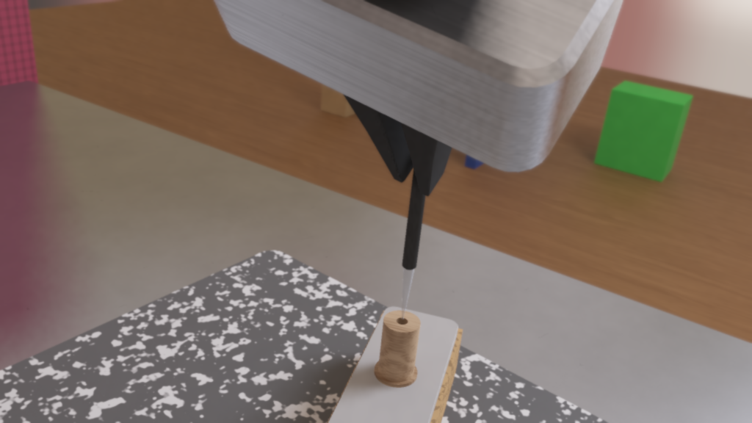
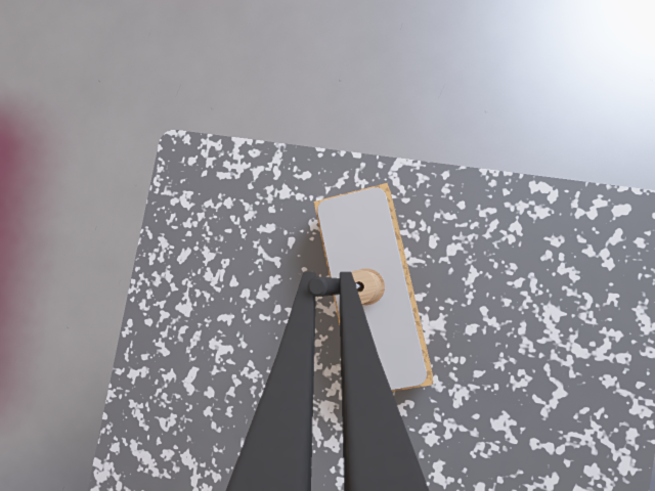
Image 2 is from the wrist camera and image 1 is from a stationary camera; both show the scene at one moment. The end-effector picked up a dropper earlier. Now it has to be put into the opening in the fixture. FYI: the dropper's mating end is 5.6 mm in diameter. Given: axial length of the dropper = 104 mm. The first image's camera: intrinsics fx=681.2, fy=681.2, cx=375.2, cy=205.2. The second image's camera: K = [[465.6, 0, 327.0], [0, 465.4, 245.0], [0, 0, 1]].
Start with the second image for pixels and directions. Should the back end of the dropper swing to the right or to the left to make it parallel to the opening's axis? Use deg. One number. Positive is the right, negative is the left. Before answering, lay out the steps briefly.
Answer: Tip at (358,286)
50 mm back along its center line: (343,286)
If it were straight, that would be at (343,286)
The difference has a component of 0.2 px to the right
At about 2.12 px/mm, that's 0.2 / 2.12 = 0.1 mm
Its back end leans asin(0.1 / 50) = 0° that way
=> 0
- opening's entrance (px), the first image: (402,321)
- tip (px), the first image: (402,318)
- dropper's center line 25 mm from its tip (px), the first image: (407,277)
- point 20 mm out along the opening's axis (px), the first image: (406,288)
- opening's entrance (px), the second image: (359,286)
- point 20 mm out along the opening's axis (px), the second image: (353,286)
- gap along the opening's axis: 1.4 mm
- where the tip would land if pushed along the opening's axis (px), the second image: (359,286)
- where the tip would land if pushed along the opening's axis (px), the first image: (402,320)
